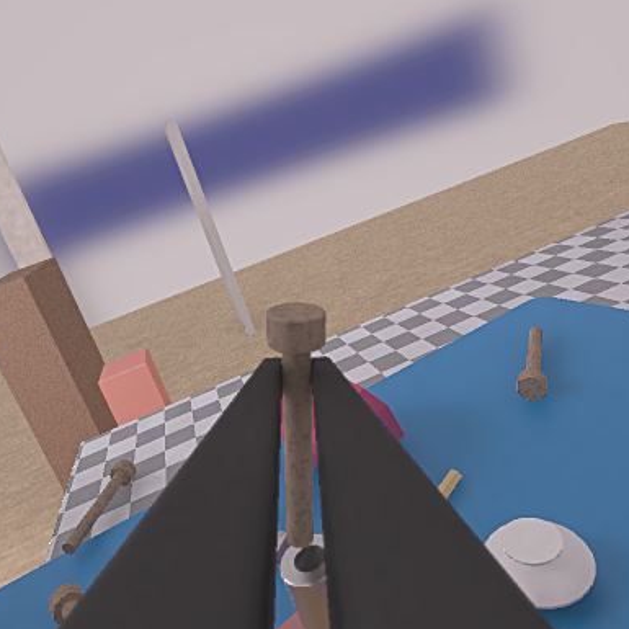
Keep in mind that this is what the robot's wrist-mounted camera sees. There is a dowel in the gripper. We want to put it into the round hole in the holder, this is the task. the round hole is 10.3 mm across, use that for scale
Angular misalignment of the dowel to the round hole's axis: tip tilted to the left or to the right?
left
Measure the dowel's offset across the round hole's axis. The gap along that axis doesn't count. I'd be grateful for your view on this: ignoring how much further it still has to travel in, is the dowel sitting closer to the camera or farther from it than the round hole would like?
farther
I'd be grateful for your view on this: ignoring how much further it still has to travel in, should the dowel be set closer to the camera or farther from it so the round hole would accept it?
closer
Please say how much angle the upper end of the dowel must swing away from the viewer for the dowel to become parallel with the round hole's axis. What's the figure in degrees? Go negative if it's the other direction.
5
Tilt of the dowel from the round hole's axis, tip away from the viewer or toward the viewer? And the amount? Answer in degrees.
away, 5°
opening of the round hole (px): (309, 558)
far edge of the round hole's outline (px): (305, 547)
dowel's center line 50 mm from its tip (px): (297, 390)
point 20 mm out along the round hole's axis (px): (288, 505)
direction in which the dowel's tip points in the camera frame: [0.03, 0.96, 0.27]
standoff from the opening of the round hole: 0.006 m
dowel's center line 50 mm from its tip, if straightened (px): (244, 398)
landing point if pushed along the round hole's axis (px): (306, 554)
